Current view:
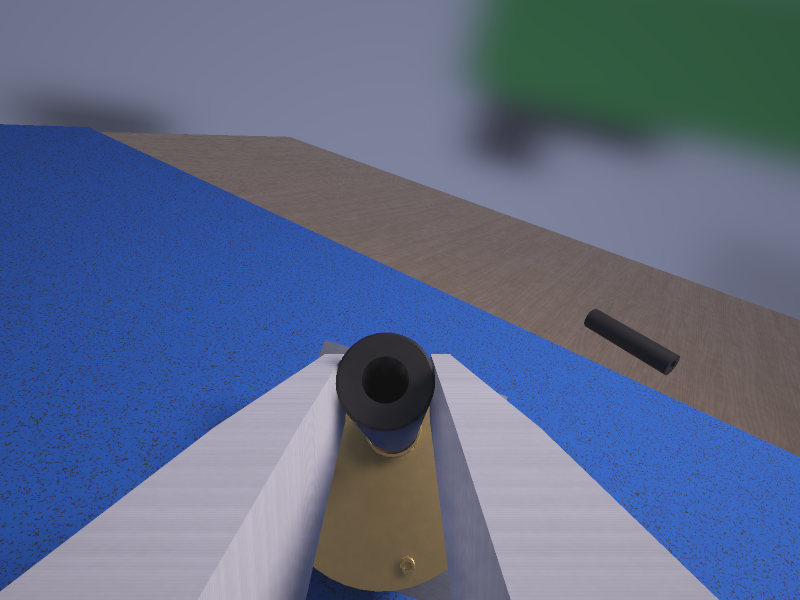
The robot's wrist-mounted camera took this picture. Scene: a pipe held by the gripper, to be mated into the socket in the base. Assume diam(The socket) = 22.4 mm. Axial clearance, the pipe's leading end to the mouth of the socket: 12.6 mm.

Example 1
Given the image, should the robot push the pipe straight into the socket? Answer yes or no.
Yes. It's lined up and straight, so slide it straight in.

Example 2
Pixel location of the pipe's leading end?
[391, 422]

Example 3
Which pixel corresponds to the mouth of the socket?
[392, 426]

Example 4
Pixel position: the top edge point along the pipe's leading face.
[392, 395]

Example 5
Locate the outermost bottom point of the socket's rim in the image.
[392, 454]

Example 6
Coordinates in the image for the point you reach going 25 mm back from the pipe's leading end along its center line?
[390, 415]

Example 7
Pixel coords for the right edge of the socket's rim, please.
[418, 426]

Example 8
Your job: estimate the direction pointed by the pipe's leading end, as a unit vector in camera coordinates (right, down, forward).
[0.00, 0.35, 0.94]

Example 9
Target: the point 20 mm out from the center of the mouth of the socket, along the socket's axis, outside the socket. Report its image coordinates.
[391, 421]

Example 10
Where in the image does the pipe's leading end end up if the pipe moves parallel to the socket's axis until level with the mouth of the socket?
[392, 426]
